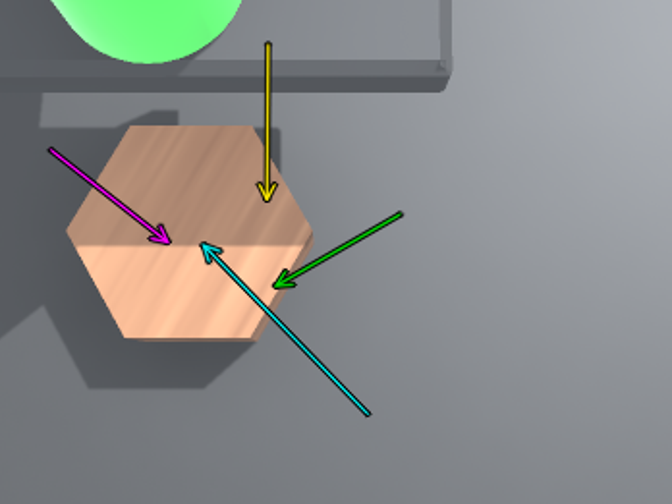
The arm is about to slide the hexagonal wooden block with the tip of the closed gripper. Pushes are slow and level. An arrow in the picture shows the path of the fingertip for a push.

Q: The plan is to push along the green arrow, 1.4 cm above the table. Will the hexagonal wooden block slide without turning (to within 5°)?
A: No
